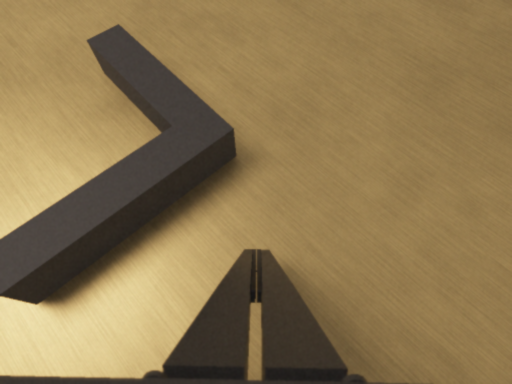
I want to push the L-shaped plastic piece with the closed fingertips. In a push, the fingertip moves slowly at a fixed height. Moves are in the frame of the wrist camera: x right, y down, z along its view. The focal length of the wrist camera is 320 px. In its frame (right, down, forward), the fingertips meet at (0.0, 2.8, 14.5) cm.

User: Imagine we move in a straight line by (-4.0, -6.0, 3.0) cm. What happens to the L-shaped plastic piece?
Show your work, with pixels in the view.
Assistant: The push goes from (256, 253) to (183, 134).
In the view, it goes mostly up.
The center of mass is at (137, 145).
The push's line passes right of the center of mass.
Pushing up, right of the center of mass, turns it counterclockwise.
Answer: It slides, and turns counterclockwise by about 15° (seen from above).
